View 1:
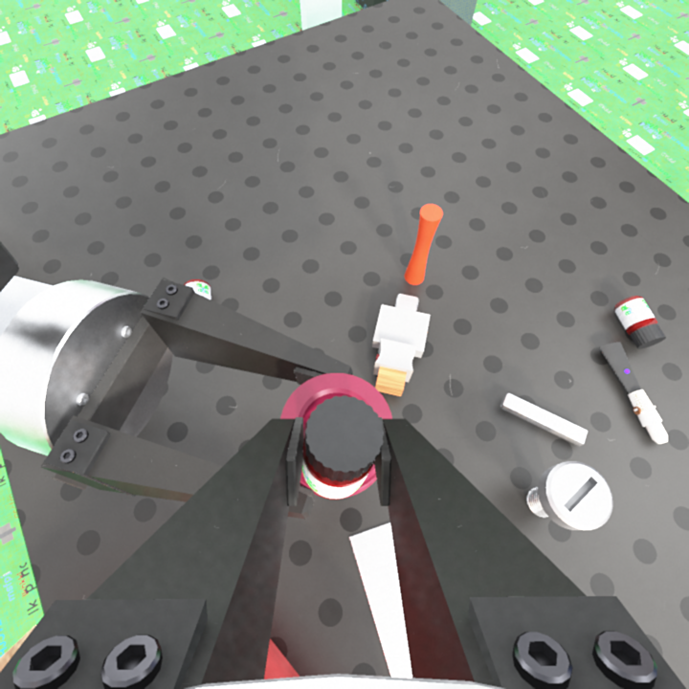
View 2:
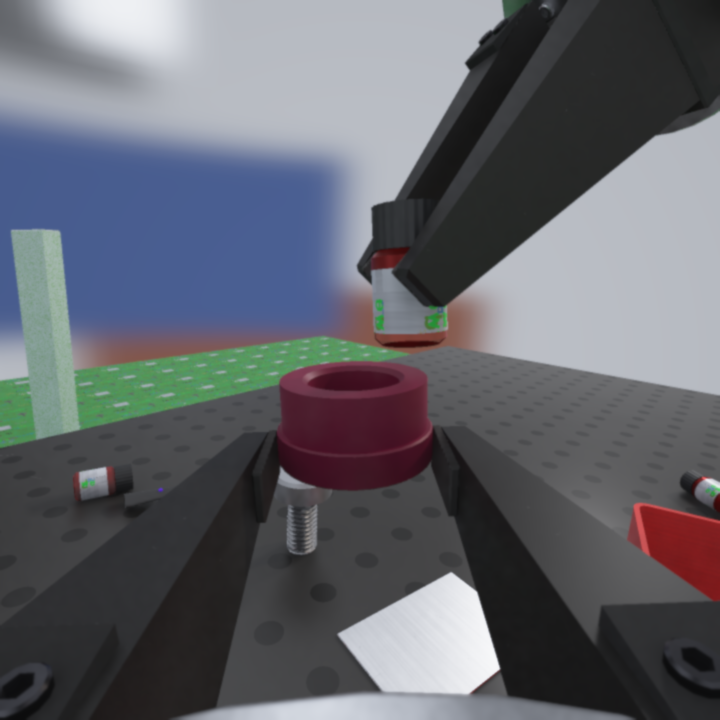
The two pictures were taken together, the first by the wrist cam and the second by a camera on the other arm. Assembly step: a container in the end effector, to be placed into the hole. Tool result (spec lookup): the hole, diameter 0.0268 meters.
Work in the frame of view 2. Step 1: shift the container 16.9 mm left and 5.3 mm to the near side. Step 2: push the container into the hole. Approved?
No. Tilt the container's back end 3° to the near side, pivoting on its leading end. Then make that move, and guide it straight in.
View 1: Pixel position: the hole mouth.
[336, 424]
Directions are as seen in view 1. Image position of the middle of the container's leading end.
[333, 467]
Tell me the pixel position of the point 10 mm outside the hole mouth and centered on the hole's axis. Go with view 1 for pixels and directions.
[337, 415]
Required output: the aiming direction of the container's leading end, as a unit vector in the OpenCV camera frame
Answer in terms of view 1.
[-0.10, 0.48, 0.87]
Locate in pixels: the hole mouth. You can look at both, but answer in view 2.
[353, 376]
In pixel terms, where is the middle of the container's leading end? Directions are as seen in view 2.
[410, 343]
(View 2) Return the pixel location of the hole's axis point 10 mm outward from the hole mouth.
[352, 342]
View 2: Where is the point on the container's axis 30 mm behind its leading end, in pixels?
[407, 239]
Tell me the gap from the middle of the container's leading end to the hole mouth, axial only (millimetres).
8.5 mm
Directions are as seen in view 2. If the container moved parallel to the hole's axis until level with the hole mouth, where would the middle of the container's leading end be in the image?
[410, 371]
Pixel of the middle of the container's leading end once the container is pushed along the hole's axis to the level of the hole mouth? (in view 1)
[333, 472]
